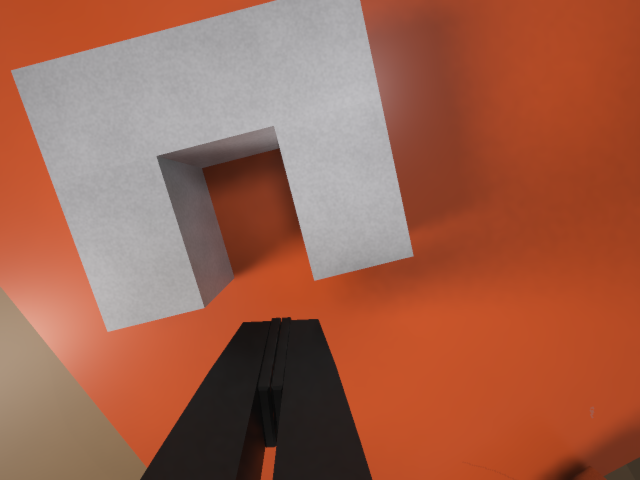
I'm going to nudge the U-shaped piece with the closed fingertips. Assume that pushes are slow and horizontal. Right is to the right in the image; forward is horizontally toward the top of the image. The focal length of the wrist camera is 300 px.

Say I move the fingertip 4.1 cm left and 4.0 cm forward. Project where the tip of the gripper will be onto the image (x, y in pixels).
(117, 193)

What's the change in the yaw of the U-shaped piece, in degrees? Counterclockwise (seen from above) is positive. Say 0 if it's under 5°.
-38
